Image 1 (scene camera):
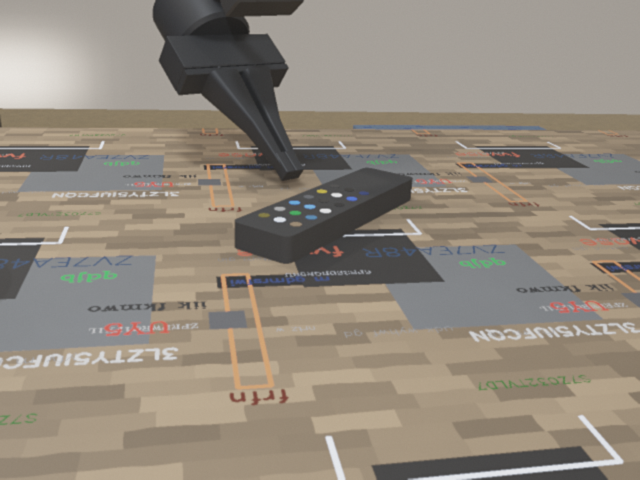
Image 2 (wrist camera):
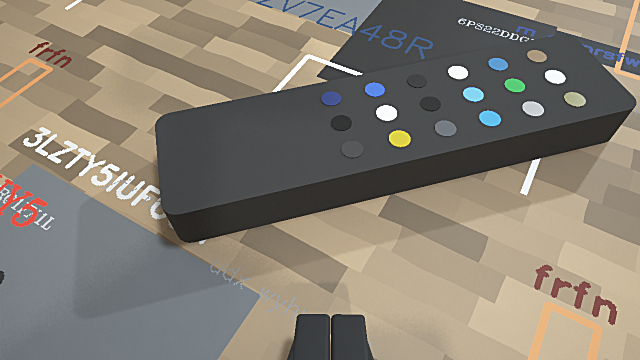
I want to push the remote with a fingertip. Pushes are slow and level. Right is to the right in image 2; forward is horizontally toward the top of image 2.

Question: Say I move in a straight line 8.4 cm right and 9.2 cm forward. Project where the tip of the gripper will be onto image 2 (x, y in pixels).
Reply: (551, 84)

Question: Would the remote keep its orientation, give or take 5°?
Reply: No.
